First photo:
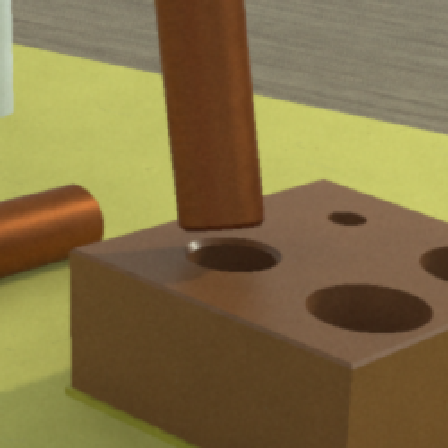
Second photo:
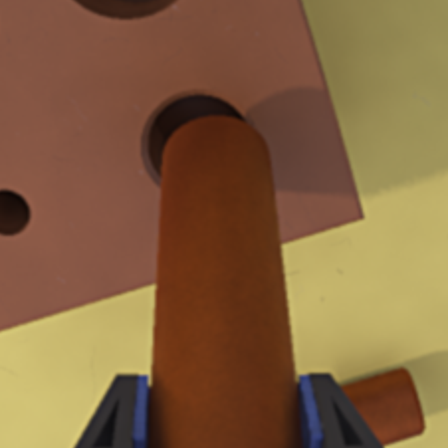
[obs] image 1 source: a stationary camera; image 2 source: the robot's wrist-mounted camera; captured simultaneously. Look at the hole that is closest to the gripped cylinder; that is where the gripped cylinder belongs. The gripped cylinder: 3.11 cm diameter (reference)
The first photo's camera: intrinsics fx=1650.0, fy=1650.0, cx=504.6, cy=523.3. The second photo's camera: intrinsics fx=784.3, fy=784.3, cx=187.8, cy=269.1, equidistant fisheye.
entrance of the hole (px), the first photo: [233, 254]
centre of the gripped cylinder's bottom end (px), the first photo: [222, 228]
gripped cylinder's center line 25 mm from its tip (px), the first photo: [215, 157]
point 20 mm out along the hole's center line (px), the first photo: [235, 201]
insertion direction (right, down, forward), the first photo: [-0.12, 0.87, 0.48]
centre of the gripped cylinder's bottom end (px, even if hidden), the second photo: [216, 157]
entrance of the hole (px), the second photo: [199, 147]
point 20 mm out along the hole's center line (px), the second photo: [200, 167]
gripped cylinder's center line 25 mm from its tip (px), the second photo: [218, 212]
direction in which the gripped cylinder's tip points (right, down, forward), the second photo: [0.01, -0.69, 0.72]
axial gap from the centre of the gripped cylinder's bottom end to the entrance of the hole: 10.6 mm
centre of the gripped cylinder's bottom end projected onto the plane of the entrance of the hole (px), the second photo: [215, 146]
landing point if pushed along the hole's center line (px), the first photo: [221, 255]
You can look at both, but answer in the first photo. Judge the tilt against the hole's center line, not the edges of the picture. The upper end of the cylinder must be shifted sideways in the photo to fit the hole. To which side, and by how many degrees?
Right, 8°
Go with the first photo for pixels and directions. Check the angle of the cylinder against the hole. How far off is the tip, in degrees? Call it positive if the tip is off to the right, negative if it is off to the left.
+8°
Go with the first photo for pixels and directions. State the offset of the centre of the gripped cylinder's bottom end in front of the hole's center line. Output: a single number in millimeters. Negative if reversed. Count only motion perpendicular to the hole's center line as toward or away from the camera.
2.3
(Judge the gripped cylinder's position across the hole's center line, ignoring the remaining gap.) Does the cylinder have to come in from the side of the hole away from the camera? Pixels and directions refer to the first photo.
No
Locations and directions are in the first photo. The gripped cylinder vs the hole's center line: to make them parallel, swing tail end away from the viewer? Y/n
no
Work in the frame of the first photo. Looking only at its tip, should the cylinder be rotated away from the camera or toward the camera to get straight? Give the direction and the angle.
Away from the camera, 16°
